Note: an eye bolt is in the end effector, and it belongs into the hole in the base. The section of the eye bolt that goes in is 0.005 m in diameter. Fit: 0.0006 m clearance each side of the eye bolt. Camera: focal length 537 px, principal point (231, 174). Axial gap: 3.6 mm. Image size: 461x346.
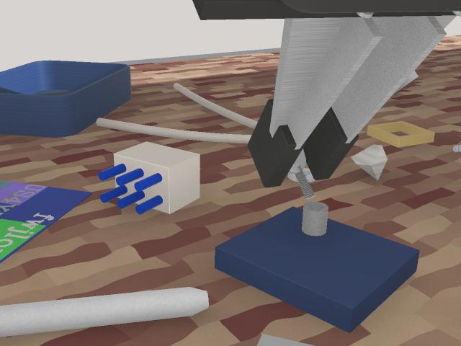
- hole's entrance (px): (315, 206)
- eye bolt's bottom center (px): (310, 197)
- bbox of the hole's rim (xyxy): [308, 203, 323, 209]
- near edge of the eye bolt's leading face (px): (309, 198)
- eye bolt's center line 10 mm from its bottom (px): (300, 176)
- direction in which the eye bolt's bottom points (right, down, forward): [0.43, 0.90, -0.03]
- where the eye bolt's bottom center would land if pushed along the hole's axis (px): (310, 205)
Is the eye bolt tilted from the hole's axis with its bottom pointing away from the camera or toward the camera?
toward
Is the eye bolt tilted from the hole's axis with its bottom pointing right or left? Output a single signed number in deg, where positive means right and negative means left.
30
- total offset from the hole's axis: 2.5 mm
